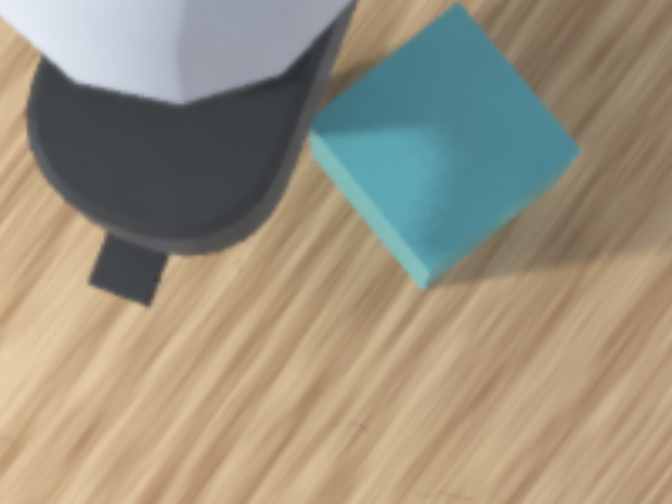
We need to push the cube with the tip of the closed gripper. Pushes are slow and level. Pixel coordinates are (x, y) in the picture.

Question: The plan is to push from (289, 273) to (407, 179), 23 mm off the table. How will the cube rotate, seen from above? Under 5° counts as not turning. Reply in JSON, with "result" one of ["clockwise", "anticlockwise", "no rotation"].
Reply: {"result": "no rotation"}
